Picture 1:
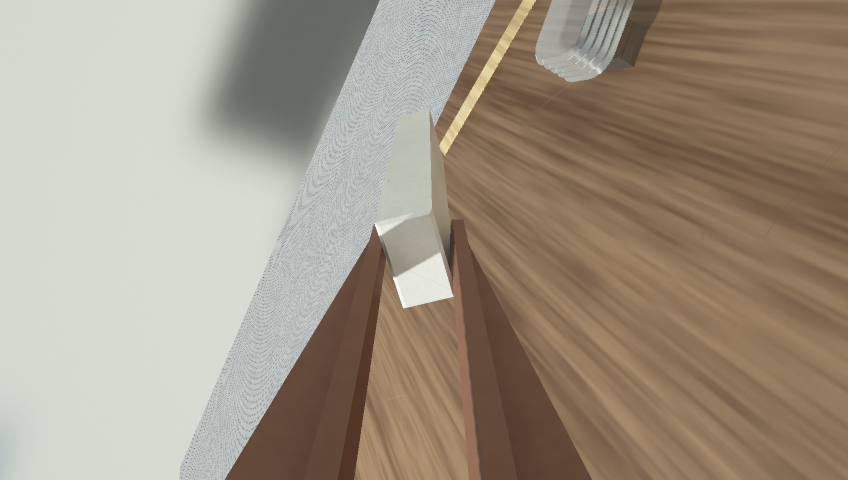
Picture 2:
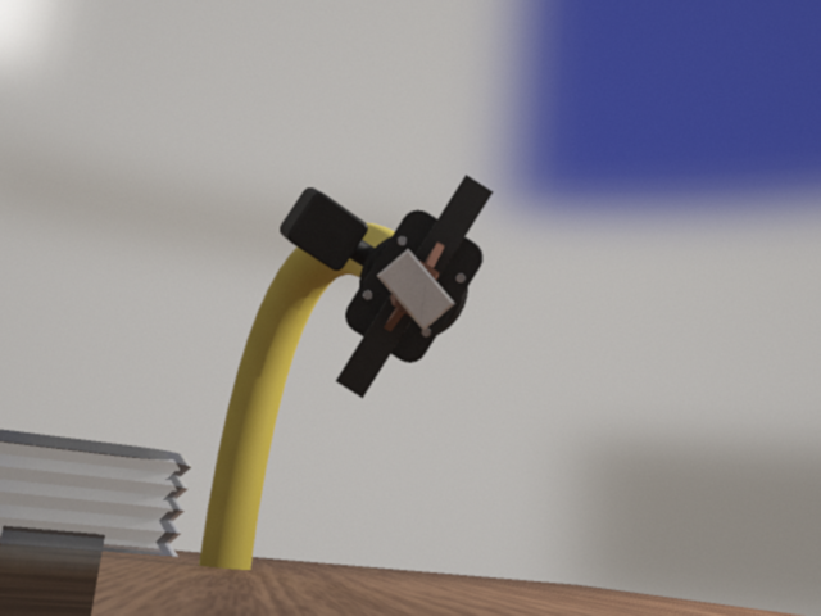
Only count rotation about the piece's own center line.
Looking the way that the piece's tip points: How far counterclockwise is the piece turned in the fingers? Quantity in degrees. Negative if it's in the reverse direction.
+17
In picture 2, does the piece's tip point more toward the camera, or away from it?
toward
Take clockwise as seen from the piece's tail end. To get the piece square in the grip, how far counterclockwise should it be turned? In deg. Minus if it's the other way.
-17
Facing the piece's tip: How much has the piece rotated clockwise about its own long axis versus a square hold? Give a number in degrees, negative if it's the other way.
+17
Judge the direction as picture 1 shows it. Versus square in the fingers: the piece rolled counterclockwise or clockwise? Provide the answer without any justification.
counterclockwise
